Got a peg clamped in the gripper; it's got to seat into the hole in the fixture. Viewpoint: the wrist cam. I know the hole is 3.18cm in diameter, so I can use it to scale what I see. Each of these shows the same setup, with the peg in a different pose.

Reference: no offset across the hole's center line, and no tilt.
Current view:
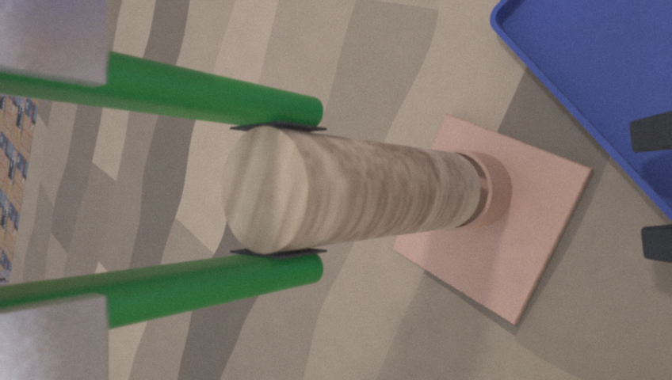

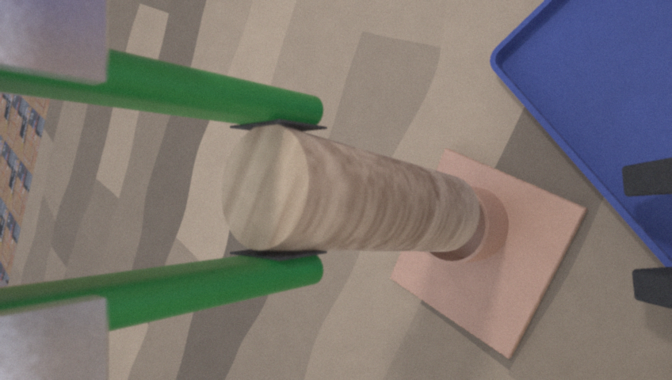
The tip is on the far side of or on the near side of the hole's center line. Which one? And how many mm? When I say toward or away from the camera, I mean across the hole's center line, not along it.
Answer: Near side, 2.9 mm

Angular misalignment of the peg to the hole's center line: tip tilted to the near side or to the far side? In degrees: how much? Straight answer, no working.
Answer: 0 deg
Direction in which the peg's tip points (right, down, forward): [0.63, 0.10, 0.77]

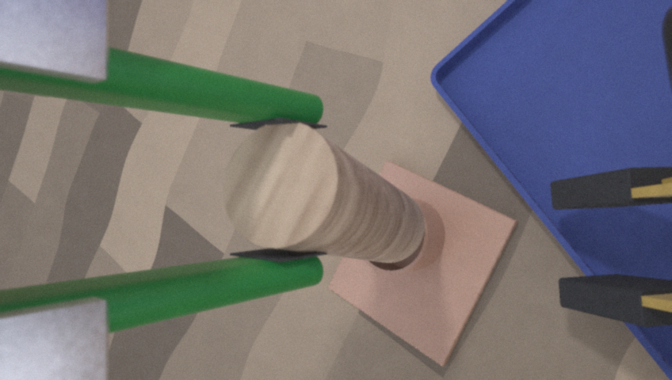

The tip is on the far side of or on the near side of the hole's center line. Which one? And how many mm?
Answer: Near side, 0.6 mm

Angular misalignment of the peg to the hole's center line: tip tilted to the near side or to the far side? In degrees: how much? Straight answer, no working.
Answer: Far side, 9 deg
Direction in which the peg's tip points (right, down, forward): [0.37, 0.17, 0.91]

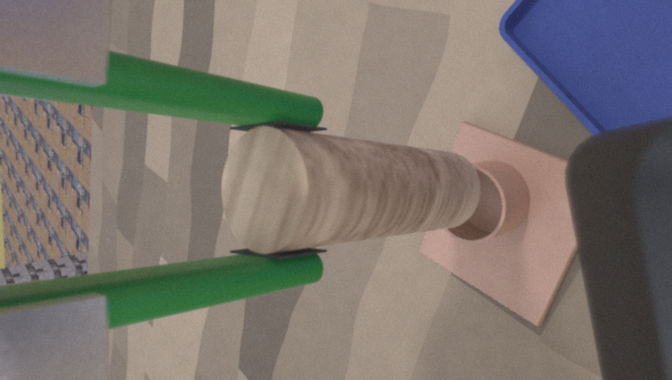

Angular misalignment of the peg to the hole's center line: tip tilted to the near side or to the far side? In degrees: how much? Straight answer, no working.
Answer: Far side, 8 deg
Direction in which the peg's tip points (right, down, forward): [0.63, 0.00, 0.77]

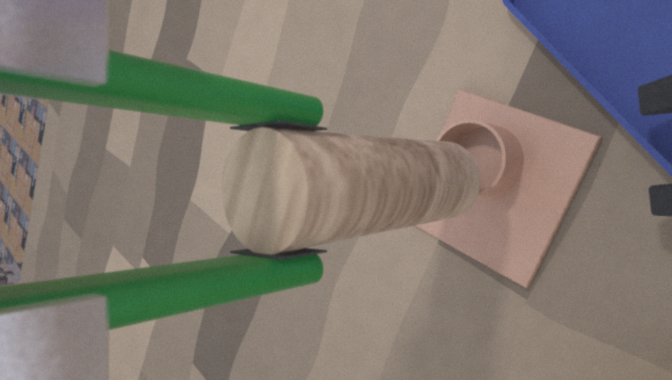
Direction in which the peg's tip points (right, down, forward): [0.63, -0.04, 0.77]

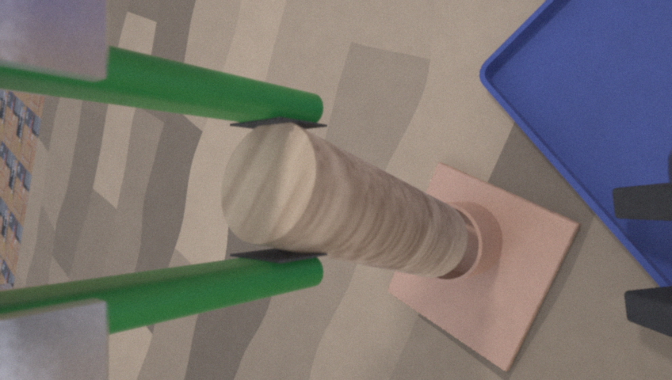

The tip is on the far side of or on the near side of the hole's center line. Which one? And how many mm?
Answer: Near side, 1.1 mm

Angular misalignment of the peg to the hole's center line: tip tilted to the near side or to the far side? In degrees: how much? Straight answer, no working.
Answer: Far side, 6 deg
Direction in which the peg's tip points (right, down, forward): [0.57, 0.23, 0.79]

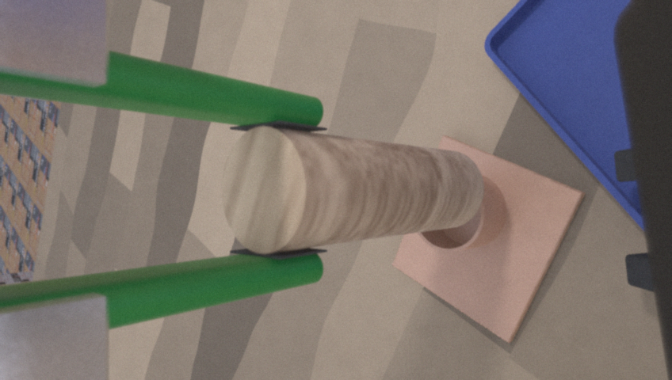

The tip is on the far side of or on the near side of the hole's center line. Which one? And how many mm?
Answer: Near side, 7.0 mm

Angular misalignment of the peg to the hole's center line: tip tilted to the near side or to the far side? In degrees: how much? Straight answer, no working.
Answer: Far side, 1 deg
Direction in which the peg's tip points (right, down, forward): [0.65, 0.00, 0.76]

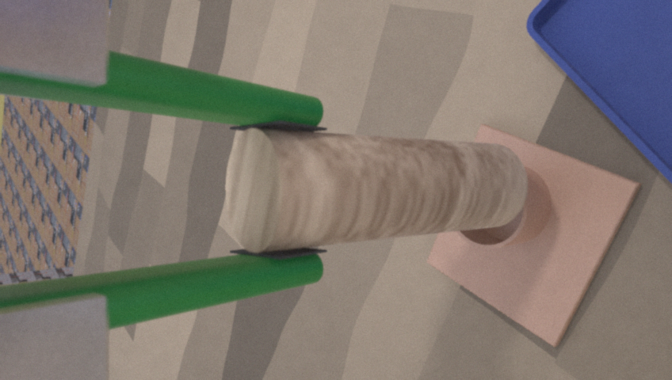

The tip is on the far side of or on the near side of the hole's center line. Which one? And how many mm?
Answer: Near side, 7.8 mm

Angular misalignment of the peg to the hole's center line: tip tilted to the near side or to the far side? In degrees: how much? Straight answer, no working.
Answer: Near side, 8 deg
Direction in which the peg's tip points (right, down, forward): [0.80, -0.02, 0.59]
